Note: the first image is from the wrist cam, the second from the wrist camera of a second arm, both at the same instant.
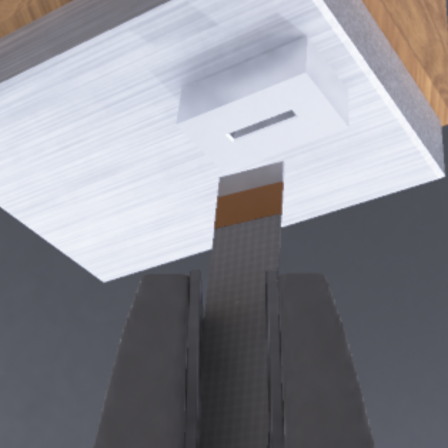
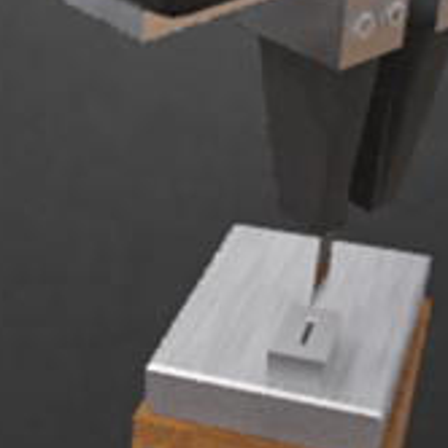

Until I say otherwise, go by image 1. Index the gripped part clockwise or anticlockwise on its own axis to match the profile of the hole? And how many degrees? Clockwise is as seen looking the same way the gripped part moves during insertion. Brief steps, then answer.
Across its tip, its midline runs from (220, 178) to (284, 161)
Matched to the hole, that would run from (222, 180) to (282, 159)
So it's rolled about 7° clockwise
Answer: Anticlockwise, 7 deg
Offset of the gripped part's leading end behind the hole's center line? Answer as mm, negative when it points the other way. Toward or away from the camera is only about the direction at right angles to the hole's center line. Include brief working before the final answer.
Image 1: tip at (251, 170), hole at (261, 126)
Image 2: tip at (319, 296), hole at (307, 331)
Let g be the gap along the axis, d the offset away from image 1's camera, and s the offset to the right in image 1
s ≈ -1.0 mm
In image 1 it looks 6.9 mm out along the axis: 0.74 g + 0.67 d = 6.9
In image 2 it looks 1.8 mm across the axis (right is positive): -0.72 d - 0.7 s = 1.8
Solving: g = 10.7 mm, d = -1.5 mm
Answer: -1.5
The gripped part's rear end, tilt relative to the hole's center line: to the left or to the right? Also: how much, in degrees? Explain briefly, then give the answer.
Tip at (251, 170)
30 mm back along its center line: (237, 341)
If it were straight, that would be at (236, 340)
The difference has a component of 0.8 px to the right
At about 7.32 px/mm, that's 0.8 / 7.32 = 0.1 mm
Its rear end leans asin(0.1 / 30) = 0° that way
Answer: 0 deg
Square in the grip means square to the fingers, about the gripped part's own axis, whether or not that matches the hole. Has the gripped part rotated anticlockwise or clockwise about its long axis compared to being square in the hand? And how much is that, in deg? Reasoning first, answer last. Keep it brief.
Across its tip, its midline runs from (220, 178) to (284, 161)
Square in the fingers, that would run from (215, 168) to (287, 172)
So it's rolled about 27° anticlockwise
Answer: Anticlockwise, 27 deg
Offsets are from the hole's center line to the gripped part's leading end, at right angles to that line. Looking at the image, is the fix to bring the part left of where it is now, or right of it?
The fix is to bring it right.
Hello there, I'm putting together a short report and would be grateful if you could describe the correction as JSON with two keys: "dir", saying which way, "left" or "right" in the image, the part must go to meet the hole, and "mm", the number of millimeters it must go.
{"dir": "right", "mm": 1.0}
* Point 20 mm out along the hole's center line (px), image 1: (253, 224)
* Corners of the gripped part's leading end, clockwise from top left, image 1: (219, 177), (283, 160), (285, 162), (220, 179)
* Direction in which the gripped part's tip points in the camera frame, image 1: [0.06, -0.82, 0.57]
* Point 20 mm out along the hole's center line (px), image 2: (316, 261)
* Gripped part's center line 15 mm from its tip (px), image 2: (326, 242)
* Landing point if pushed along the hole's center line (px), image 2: (314, 332)
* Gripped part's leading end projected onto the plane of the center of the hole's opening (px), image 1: (256, 119)
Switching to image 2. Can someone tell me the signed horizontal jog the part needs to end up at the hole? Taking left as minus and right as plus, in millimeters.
-1.8 mm
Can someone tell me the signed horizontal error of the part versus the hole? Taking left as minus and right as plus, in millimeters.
+1.8 mm
